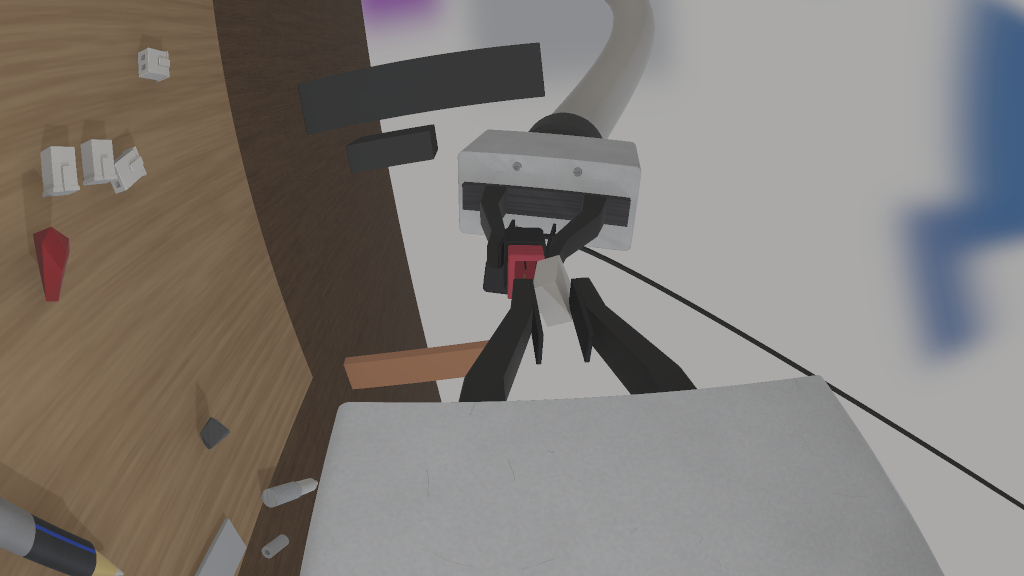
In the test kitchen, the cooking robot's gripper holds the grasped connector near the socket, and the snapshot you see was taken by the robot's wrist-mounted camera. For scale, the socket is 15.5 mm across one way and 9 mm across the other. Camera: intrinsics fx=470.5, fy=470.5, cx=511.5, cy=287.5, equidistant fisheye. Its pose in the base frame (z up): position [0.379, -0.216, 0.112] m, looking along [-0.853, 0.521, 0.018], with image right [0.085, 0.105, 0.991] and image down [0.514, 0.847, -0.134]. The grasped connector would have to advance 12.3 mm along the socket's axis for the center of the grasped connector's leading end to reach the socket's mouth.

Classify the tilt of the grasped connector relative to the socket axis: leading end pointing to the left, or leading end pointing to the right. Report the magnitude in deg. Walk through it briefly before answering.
Leading end at (555, 274)
10 mm back along its center line: (553, 289)
If it were straight, that would be at (558, 288)
The difference has a component of 4.9 px to the left
At about 2.84 px/mm, that's 4.9 / 2.84 = 1.7 mm
Its back end leans asin(1.7 / 10) = 10° that way, so its leading end points to the right
So: 10° right
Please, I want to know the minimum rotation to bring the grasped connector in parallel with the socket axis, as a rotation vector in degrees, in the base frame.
[0, -10, -1]
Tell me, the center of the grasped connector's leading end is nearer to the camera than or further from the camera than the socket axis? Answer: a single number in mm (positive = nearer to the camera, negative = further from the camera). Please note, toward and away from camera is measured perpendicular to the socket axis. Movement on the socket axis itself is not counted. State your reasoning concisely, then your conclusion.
Leading end at (555, 274), socket at (525, 278)
Gap along the axis ≈ 12.3 mm
Pushed straight in, it lands at (552, 258)
Its miss has a component of 15.2 px nearer to the camera
Scale that way ≈ 2.2 px/mm
Offset = 15.2 / 2.2 = 6.9 mm
So: 6.9
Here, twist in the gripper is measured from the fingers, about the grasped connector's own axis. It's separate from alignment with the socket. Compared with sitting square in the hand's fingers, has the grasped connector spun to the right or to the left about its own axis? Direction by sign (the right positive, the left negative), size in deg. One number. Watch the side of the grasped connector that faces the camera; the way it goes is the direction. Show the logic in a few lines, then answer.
Across its leading end, its midline runs from (544, 277) to (566, 271)
Square in the fingers, that would run from (544, 273) to (566, 275)
So it's rolled about 25° to the left
So: -25
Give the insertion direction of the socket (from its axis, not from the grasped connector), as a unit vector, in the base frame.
[-1.00, 0.00, 0.06]
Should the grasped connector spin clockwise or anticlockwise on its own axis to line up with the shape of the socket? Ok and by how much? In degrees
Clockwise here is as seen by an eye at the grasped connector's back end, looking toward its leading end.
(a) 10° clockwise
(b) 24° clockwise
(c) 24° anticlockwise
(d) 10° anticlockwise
b
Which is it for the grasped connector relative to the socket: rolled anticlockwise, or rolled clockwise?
anticlockwise
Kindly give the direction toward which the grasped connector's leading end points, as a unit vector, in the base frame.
[-0.97, -0.02, 0.23]
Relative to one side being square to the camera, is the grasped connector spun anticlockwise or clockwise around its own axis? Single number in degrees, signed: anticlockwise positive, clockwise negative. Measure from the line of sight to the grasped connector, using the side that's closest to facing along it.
27
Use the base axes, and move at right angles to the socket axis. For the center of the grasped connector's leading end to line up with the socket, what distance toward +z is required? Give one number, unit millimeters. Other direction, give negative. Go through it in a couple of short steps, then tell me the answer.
Move to the right ≈ -11.6 mm, along [0.06, -0.05, 1.00]
Move further from the camera ≈ 6.9 mm, along [0.00, 1.00, 0.05]
z: -11.6 × 1.0 + 6.9 × 0.05 = -11.3 mm
So: -11.3
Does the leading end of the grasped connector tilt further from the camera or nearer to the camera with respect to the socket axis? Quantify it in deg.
1° nearer
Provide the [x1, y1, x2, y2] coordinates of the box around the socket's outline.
[513, 260, 537, 294]
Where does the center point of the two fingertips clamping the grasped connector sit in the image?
(550, 291)
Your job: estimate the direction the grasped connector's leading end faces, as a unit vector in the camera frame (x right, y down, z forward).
[0.15, -0.55, 0.82]
